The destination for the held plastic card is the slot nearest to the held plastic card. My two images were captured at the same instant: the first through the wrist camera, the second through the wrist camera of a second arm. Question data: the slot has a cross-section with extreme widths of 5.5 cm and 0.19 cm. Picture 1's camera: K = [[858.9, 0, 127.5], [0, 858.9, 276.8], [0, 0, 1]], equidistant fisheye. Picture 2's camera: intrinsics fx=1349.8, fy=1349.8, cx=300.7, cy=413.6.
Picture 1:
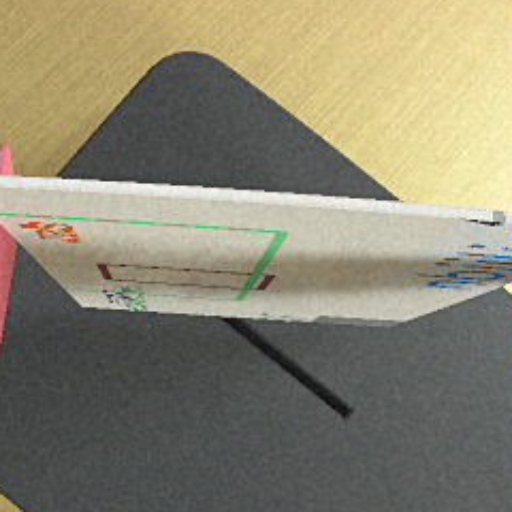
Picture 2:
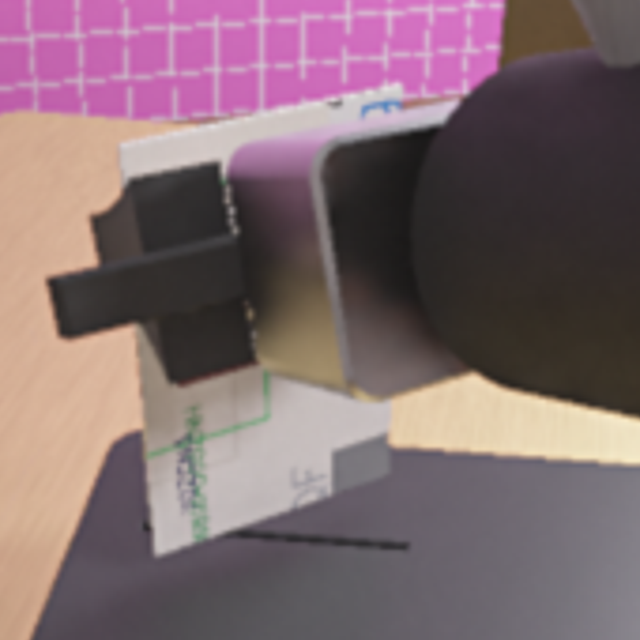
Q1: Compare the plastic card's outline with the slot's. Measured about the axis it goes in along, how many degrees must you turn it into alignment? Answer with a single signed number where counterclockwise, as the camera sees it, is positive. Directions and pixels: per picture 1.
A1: -34.9 degrees

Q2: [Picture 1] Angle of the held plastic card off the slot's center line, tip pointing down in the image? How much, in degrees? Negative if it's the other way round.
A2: -0.9
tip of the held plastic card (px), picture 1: [237, 314]
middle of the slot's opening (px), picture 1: [230, 319]
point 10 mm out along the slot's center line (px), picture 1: [237, 312]
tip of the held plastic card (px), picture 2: [275, 513]
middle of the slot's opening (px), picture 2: [274, 535]
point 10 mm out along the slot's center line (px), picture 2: [274, 496]
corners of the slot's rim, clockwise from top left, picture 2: [146, 523], [404, 543], [404, 549], [144, 528]
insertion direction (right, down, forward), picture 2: [-0.02, 0.85, 0.53]
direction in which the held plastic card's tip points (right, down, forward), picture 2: [0.01, 0.83, 0.56]
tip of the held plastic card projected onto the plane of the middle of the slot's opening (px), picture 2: [275, 534]
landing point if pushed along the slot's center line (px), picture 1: [233, 318]

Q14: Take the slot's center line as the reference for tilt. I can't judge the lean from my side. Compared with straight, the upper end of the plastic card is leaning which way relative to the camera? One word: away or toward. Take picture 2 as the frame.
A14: toward
